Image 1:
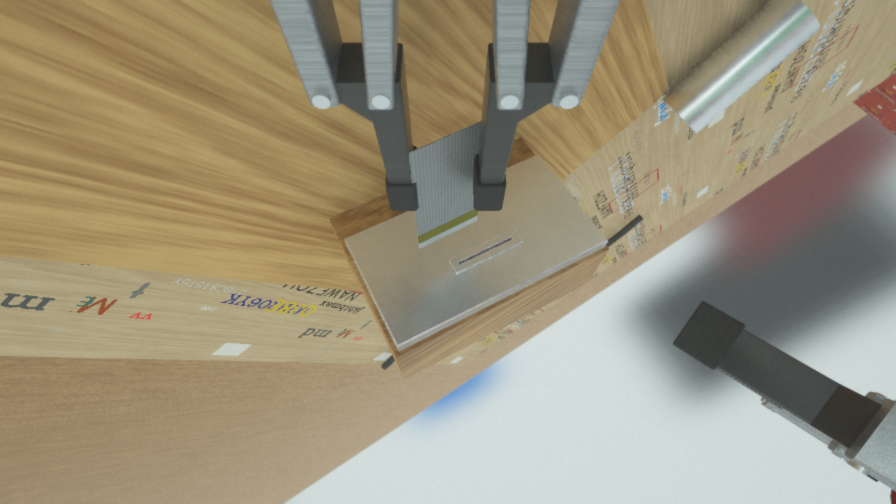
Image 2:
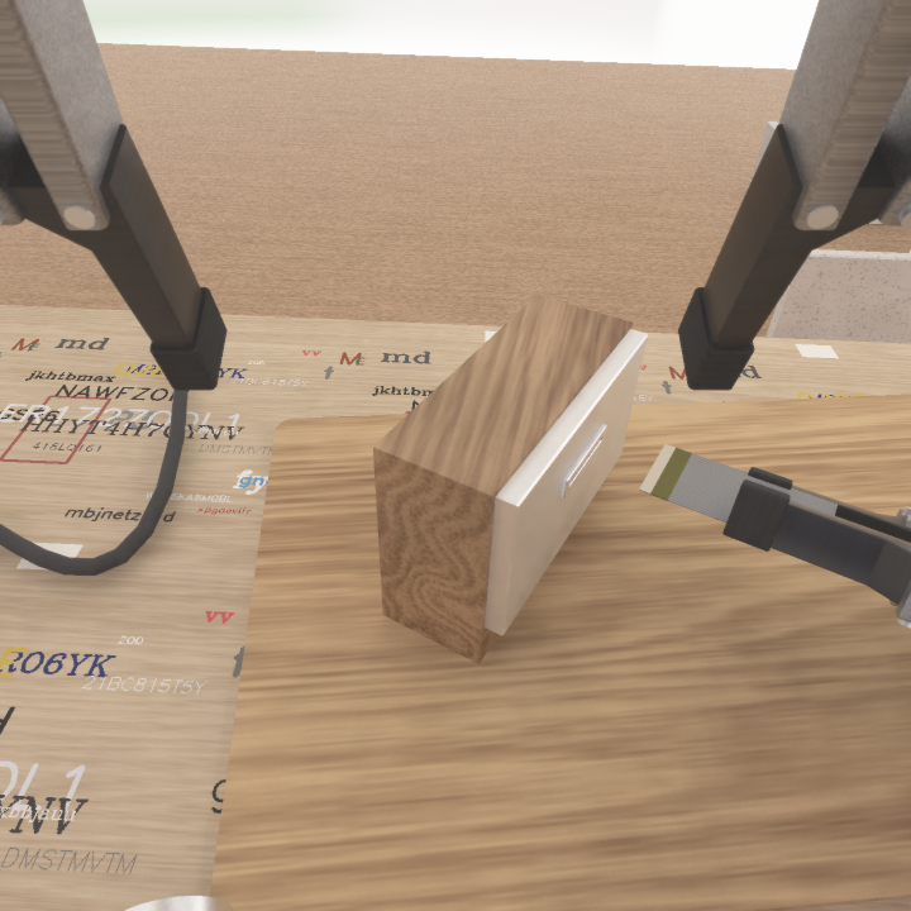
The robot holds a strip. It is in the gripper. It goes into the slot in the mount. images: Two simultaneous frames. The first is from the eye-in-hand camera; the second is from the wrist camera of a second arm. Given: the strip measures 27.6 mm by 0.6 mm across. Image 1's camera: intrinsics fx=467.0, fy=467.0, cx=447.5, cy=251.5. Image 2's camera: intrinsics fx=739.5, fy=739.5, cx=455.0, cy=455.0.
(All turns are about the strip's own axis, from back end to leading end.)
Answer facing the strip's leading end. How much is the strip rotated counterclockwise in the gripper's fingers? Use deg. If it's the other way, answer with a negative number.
-29.6
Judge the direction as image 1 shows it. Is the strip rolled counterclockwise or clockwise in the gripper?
Counterclockwise
